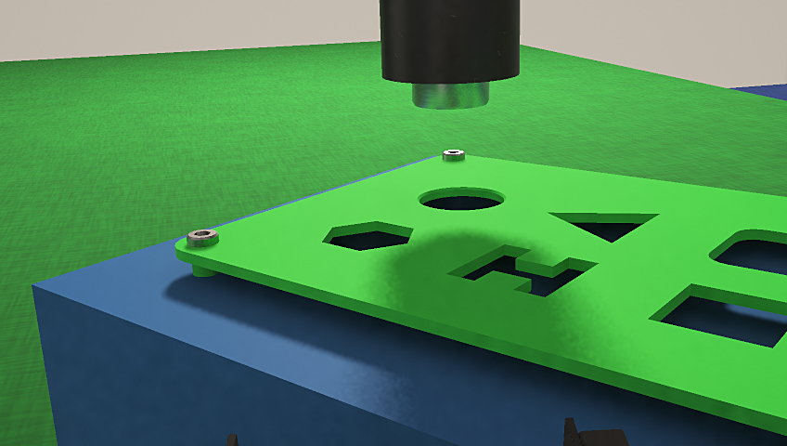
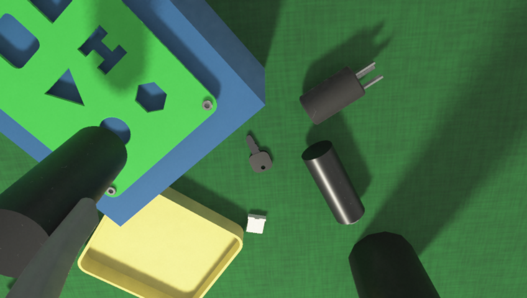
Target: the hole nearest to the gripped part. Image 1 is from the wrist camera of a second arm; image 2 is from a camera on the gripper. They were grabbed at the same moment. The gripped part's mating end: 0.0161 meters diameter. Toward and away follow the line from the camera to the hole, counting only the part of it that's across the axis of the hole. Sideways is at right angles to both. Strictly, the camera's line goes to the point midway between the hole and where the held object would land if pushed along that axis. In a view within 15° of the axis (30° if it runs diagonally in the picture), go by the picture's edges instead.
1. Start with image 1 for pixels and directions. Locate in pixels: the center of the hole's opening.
[461, 198]

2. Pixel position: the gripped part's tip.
[450, 103]

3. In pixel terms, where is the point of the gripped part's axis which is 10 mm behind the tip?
[450, 54]

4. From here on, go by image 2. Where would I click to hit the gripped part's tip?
[103, 147]

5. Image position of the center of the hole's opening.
[114, 132]

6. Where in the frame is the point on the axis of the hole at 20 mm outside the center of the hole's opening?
[100, 146]

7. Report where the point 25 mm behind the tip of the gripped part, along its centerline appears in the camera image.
[82, 169]

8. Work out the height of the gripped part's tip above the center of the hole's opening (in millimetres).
20.6

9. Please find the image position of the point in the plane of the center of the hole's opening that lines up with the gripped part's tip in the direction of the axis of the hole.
[118, 132]

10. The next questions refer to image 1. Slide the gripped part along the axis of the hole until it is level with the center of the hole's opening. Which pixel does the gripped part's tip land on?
[451, 198]

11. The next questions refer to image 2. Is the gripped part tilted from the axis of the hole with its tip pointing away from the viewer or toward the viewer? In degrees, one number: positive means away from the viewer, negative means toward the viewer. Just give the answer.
0

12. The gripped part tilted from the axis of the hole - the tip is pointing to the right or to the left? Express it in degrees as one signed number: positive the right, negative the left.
0

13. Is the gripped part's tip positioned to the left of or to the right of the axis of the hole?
right

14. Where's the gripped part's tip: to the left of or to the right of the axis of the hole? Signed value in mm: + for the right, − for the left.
1.5
